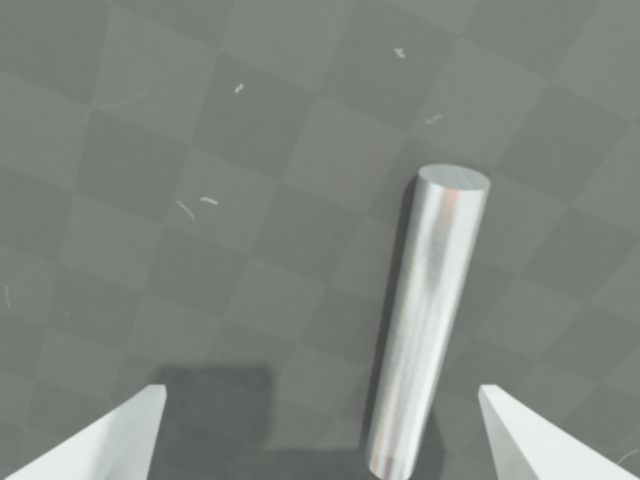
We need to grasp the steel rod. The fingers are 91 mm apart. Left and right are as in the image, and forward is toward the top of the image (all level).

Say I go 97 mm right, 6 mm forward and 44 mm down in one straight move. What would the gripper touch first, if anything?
The steel rod
